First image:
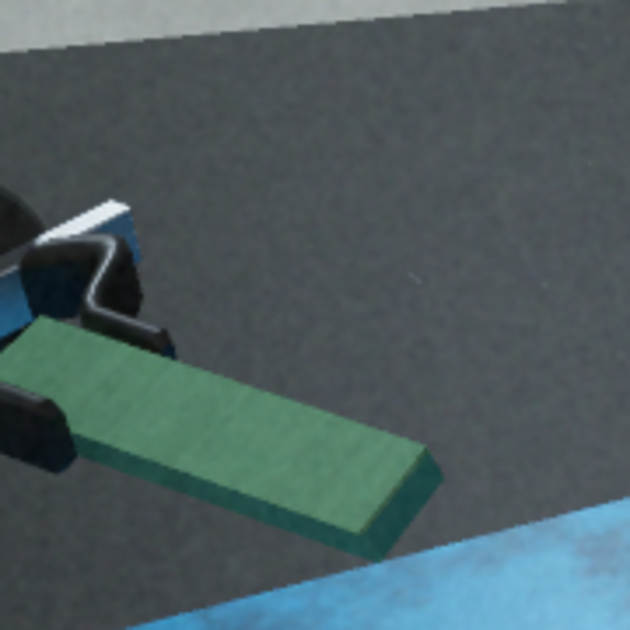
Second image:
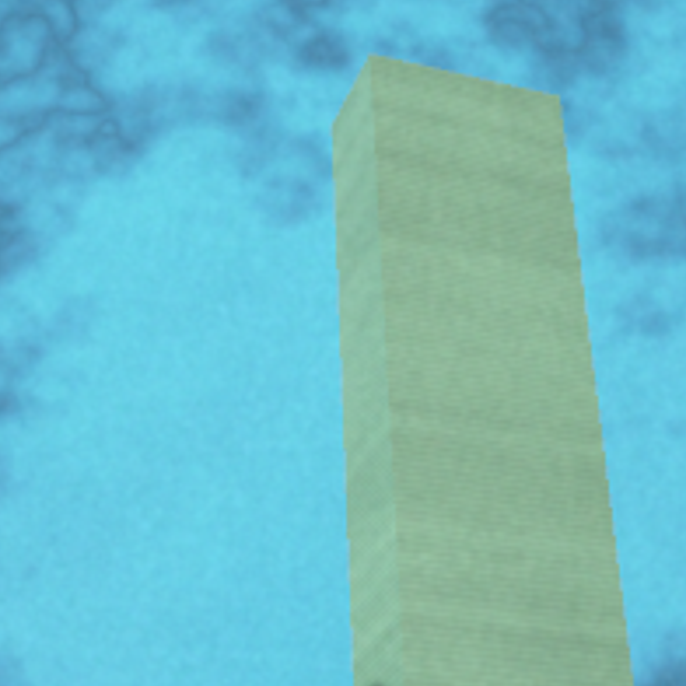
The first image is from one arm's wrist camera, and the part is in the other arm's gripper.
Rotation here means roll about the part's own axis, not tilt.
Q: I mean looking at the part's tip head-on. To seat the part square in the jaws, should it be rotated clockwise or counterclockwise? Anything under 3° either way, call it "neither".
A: Clockwise
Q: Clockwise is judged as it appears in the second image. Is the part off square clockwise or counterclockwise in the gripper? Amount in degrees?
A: 19° clockwise
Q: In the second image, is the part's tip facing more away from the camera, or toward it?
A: Away
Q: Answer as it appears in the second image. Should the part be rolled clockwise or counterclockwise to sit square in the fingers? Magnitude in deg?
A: 19° counterclockwise
